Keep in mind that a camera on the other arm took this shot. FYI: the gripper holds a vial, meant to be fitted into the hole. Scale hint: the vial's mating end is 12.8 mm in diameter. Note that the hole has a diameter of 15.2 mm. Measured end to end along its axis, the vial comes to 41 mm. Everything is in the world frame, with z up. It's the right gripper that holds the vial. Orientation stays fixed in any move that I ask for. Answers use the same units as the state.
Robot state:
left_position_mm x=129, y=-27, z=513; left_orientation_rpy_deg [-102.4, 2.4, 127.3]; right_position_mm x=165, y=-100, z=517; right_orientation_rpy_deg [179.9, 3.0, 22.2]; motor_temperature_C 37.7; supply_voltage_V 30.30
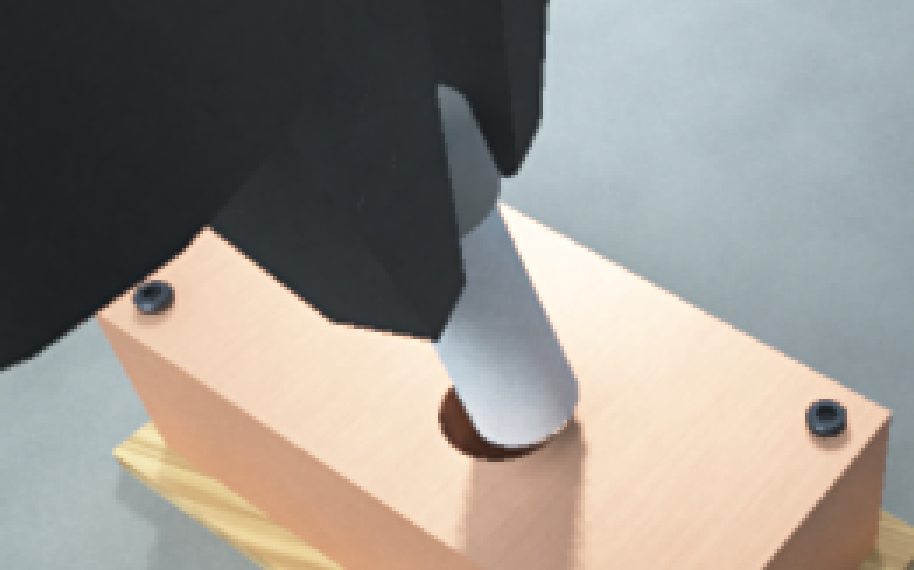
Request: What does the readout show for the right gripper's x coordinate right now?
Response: 165 mm
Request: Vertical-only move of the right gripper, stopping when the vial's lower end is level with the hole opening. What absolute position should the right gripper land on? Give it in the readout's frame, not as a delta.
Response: x=165, y=-100, z=516
